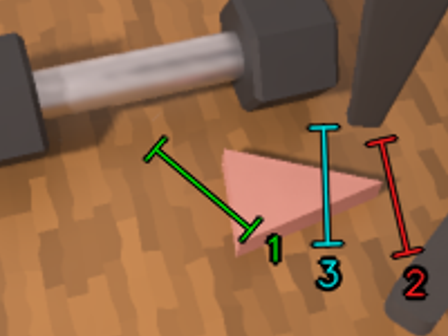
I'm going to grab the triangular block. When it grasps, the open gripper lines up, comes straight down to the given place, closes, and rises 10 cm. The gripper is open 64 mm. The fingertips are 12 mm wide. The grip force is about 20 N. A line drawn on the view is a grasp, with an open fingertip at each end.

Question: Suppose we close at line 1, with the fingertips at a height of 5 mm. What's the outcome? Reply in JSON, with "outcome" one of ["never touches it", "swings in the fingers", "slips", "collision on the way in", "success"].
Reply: {"outcome": "collision on the way in"}
